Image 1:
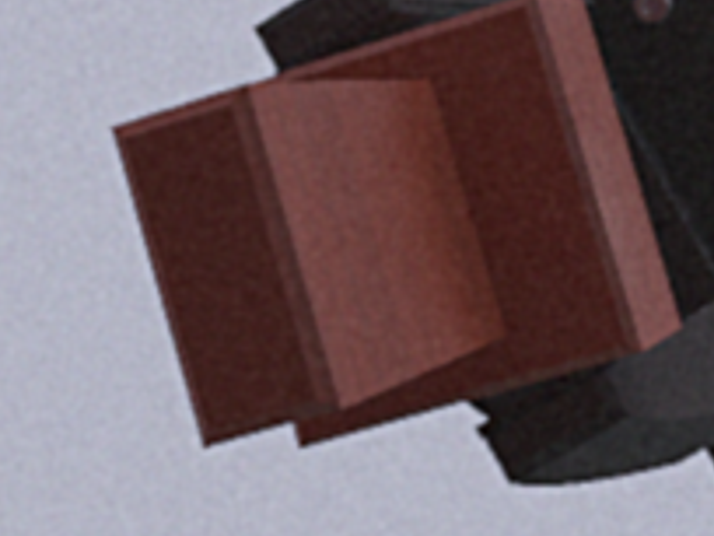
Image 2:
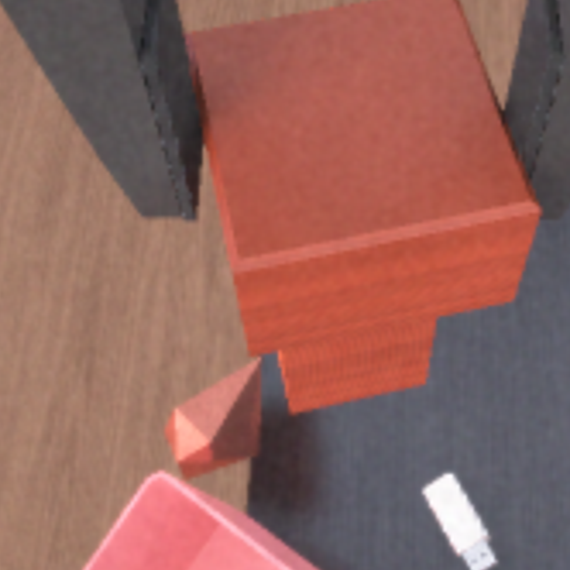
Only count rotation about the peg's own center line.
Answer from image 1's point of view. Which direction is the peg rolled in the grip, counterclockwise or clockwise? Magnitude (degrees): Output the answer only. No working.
Clockwise, 13°
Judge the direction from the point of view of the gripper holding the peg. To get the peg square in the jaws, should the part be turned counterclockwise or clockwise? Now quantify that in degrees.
Clockwise, 13°
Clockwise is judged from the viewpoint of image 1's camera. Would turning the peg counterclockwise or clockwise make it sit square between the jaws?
Counterclockwise
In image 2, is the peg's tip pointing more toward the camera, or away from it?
Away
